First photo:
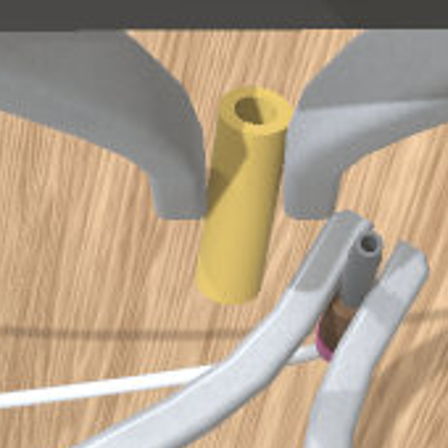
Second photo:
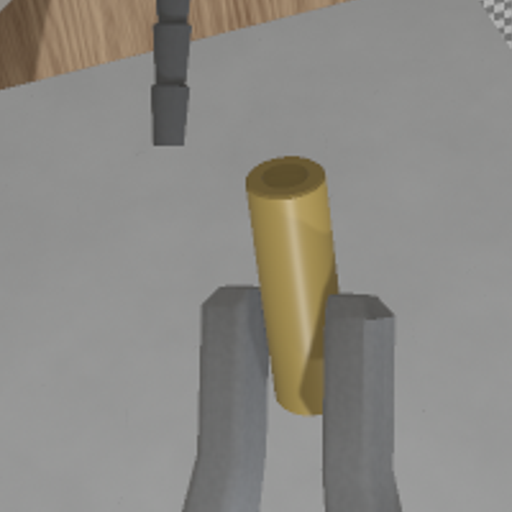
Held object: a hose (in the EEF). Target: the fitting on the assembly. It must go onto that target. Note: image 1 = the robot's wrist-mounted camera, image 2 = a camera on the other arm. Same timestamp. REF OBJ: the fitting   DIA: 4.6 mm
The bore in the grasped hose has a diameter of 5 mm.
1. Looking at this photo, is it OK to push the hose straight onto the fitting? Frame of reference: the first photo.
No. Tilt the hose's tail end 7° left and 31° down in the image, pivoting on its leading end. Shift the hose 18.3 mm right and 5.8 mm up in the image. Then guide it straight on.
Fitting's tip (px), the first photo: (369, 243)
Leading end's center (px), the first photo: (228, 281)
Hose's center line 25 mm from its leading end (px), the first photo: (252, 132)
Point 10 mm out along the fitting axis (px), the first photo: (375, 223)
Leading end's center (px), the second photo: (285, 175)
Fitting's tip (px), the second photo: (168, 145)
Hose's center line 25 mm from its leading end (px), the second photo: (309, 367)
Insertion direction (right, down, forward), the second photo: [0.03, -0.99, 0.13]
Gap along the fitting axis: 3.0 mm
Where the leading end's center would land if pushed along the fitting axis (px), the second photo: (285, 147)
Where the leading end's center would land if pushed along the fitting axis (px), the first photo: (228, 287)
